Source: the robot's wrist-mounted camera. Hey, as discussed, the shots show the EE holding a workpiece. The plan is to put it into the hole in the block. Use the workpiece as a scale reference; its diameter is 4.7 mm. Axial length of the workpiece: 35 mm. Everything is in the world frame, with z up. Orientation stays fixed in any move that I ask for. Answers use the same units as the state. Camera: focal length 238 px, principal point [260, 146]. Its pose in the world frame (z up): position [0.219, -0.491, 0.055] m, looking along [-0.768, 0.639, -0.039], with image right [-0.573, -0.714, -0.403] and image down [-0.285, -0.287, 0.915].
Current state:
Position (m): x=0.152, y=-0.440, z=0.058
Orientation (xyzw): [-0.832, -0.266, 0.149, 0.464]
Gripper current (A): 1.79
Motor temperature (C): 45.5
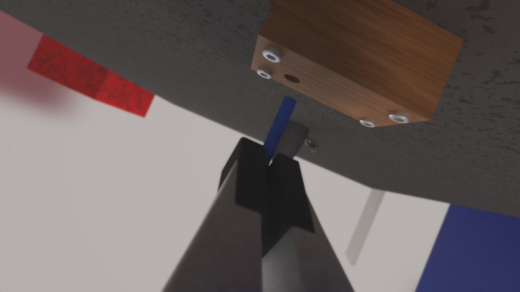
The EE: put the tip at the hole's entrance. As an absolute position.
x=0.154, y=-0.439, z=0.052
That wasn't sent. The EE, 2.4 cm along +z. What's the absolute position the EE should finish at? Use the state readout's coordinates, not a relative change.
x=0.152, y=-0.440, z=0.082
